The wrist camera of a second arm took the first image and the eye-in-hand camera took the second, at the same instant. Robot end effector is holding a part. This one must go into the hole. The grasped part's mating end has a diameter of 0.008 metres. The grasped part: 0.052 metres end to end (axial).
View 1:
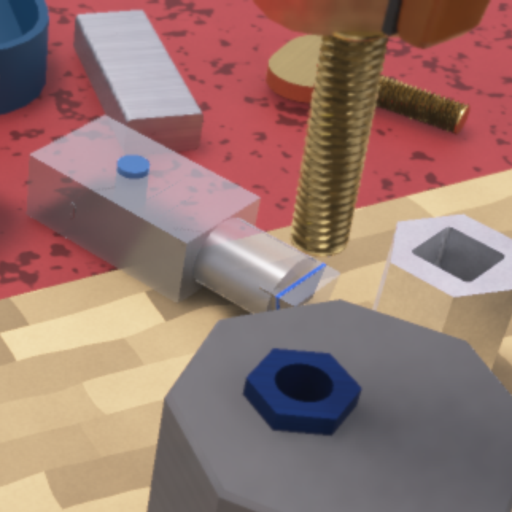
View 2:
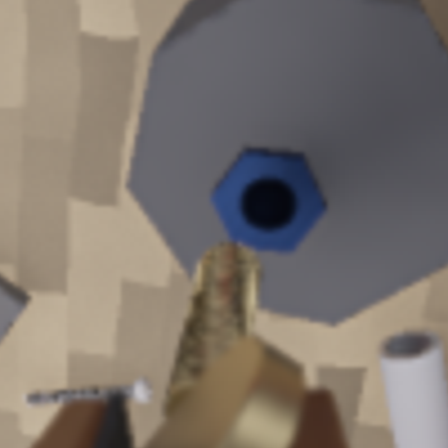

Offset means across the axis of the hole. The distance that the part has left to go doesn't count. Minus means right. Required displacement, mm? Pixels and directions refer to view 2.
-4 mm
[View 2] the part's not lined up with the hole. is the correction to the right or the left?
to the right
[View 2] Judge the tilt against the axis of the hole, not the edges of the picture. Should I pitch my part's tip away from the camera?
Yes.
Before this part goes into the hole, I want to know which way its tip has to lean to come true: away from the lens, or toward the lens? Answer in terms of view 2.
Away from the lens
